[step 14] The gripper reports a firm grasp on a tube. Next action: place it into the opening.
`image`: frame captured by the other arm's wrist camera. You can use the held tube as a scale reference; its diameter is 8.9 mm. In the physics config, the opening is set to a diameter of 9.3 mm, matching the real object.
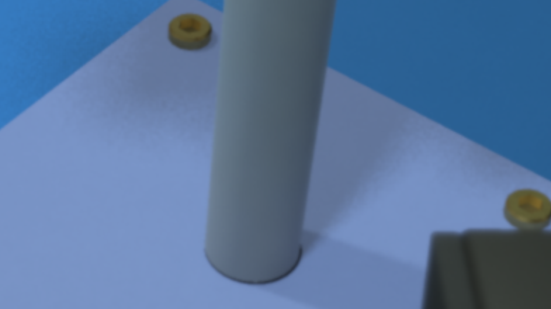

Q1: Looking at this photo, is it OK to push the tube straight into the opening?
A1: Yes. It's lined up and straight, so push it straight in.
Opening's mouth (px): [253, 248]
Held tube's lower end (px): [251, 247]
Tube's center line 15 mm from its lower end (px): [265, 127]
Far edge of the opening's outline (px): [256, 213]
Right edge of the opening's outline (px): [301, 253]
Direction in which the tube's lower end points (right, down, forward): [-0.03, 0.64, 0.77]
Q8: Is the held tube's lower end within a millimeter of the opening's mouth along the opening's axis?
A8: Yes
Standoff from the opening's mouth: 0.2 mm
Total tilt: 0 degrees
